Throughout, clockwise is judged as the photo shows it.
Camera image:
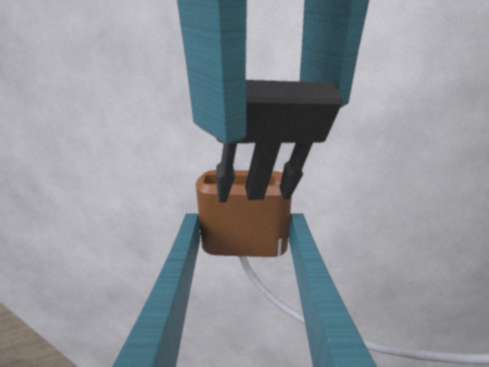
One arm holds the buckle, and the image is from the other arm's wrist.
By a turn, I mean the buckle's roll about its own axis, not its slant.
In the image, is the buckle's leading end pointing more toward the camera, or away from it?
away
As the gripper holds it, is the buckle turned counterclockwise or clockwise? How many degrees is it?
clockwise, 25.2°
